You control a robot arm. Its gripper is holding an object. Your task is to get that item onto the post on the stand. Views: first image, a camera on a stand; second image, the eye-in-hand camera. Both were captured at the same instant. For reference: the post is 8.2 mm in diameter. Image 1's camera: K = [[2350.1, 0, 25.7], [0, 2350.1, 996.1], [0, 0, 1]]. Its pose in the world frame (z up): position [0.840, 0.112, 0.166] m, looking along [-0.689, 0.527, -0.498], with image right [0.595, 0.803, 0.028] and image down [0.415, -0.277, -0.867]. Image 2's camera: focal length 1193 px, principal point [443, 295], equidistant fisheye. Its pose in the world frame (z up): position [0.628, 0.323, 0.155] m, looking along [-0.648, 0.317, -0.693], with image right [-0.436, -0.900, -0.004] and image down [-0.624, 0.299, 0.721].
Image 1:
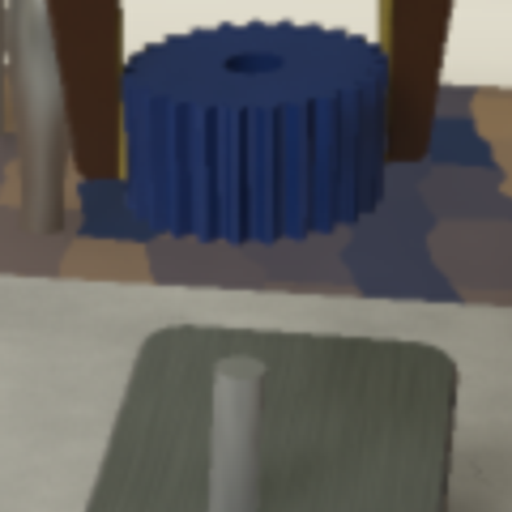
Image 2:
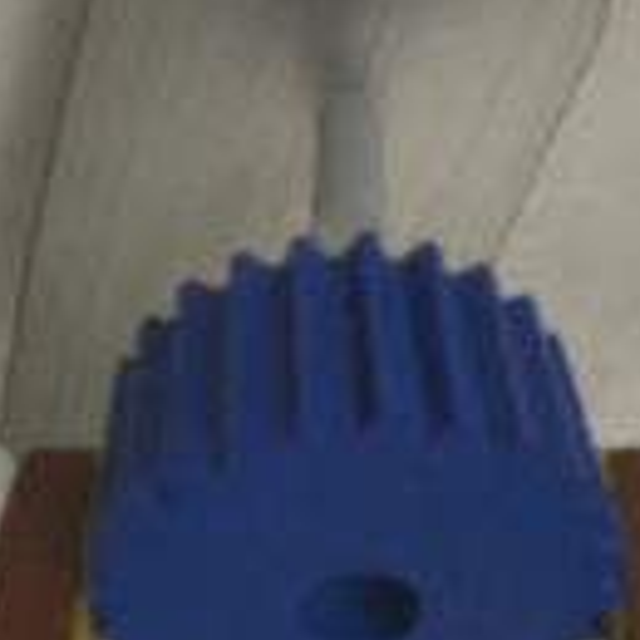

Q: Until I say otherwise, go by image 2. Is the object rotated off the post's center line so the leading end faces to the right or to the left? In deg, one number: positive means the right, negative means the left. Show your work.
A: Leading end at [343, 427]
10 mm back along its center line: [350, 514]
If it were straight, that would be at [343, 513]
The difference has a component of 7.2 px to the right
At about 12.82 px/mm, that's 7.2 / 12.82 = 0.6 mm
Its rear end leans asin(0.6 / 10) = 3° that way, so its leading end points to the left
Final answer: -3
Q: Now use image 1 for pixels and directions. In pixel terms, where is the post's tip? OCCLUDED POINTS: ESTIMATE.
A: [240, 367]
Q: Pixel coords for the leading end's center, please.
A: [254, 194]
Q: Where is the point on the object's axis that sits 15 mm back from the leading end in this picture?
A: [253, 95]
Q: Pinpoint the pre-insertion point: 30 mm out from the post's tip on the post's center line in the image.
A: [250, 185]
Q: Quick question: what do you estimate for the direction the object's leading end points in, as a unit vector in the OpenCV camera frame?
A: [0.06, 0.77, 0.64]
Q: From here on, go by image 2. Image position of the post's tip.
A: [348, 243]
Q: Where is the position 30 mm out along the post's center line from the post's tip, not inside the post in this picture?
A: [348, 441]
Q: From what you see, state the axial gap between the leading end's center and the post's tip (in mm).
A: 28.8 mm
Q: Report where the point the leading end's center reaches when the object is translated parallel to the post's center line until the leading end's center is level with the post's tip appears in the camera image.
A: [343, 238]
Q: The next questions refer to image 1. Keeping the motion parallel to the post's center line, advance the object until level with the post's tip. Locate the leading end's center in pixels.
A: [244, 368]
